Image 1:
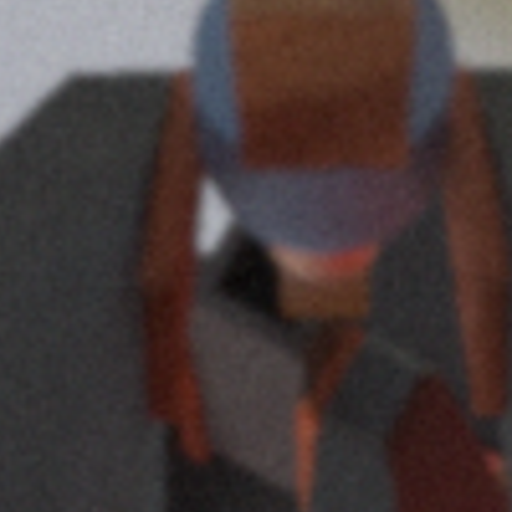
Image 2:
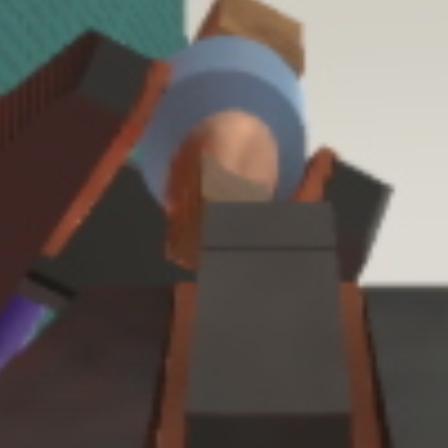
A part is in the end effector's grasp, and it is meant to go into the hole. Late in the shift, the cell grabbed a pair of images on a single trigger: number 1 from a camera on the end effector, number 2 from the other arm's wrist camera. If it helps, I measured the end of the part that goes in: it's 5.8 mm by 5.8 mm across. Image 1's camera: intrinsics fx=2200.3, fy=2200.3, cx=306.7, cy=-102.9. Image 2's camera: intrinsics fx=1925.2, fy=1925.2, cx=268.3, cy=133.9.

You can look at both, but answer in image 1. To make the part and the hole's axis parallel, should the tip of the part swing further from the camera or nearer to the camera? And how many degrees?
0°
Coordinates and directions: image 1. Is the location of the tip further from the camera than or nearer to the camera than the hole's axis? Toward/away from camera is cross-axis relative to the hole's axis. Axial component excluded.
Nearer
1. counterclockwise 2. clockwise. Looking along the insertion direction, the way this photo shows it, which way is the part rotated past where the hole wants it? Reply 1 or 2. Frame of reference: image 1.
1
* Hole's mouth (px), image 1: x=273, y=271
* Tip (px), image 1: x=325, y=277
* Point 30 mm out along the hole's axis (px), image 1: x=261, y=90
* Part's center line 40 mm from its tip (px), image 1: x=322, y=12
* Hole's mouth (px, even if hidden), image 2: x=268, y=261
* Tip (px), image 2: x=216, y=243
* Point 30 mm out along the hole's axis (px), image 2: x=268, y=143
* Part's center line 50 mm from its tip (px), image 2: x=228, y=71
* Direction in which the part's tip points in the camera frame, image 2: [0.00, 0.29, -0.96]
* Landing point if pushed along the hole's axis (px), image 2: x=215, y=256
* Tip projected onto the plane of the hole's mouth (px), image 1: x=325, y=291
